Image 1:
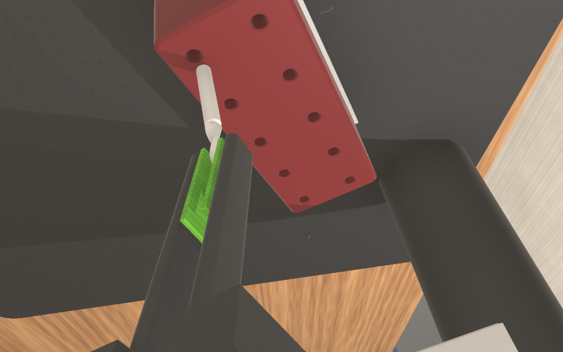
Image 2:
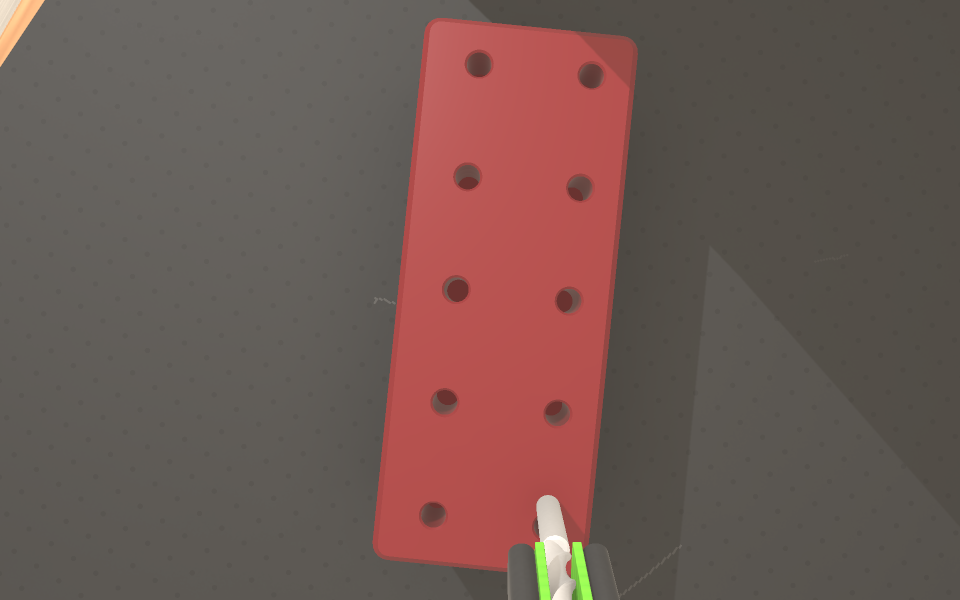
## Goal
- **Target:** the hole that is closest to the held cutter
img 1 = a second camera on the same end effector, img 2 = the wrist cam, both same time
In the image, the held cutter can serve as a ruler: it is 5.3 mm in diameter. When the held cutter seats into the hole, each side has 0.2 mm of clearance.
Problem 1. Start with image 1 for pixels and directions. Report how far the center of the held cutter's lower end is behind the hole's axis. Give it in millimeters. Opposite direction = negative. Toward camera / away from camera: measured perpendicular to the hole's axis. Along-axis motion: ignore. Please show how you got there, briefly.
Image 1: leading end at [203, 70], hole at [194, 57]
Image 2: leading end at [547, 506], hole at [546, 527]
Let g be the gap along the axis, d the offset away from image 1's camera, and s the offset to the right in image 1
s ≈ 2.8 mm
In image 1 it looks 4.6 mm out along the axis: 0.56 g + 0.83 d - 0.01 s = 4.6
In image 2 it looks -4.3 mm out along the axis: 0.3 g - 0.61 d - 0.73 s = -4.3
Solving: g = 1.6 mm, d = 4.5 mm
So: 4.5
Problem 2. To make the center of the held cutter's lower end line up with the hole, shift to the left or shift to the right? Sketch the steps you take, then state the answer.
Leading end at [203, 70], hole at [194, 57]
Gap along the axis ≈ 1.7 mm
Pushed straight in, it lands at [203, 67]
Its miss has a component of 7.9 px to the right
Scale that way ≈ 2.86 px/mm
Offset = 7.9 / 2.86 = 2.8 mm
So: Left
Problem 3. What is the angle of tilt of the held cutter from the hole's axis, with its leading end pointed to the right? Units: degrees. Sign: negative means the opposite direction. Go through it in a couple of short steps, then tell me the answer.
Leading end at [203, 70]
30 mm back along its center line: [213, 125]
If it were straight, that would be at [210, 127]
The difference has a component of 3.3 px to the right
At about 3.23 px/mm, that's 3.3 / 3.23 = 1.0 mm
Its rear end leans asin(1.0 / 30) = 2° that way, so its leading end points to the left
So: -2
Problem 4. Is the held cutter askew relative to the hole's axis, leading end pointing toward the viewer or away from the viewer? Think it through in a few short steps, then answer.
Leading end at [203, 70]
30 mm back along its center line: [213, 125]
If it were straight, that would be at [210, 127]
The difference has a component of 1.9 px toward the viewer
At about 2.35 px/mm, that's 1.9 / 2.35 = 0.8 mm
Its rear end leans asin(0.8 / 30) = 2° that way, so its leading end points away from the viewer
So: Away
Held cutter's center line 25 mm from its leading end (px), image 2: [554, 541]
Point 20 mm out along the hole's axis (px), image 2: [555, 556]
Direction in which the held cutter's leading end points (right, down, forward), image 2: [0.04, 0.00, 1.00]
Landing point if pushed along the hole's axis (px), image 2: [547, 504]
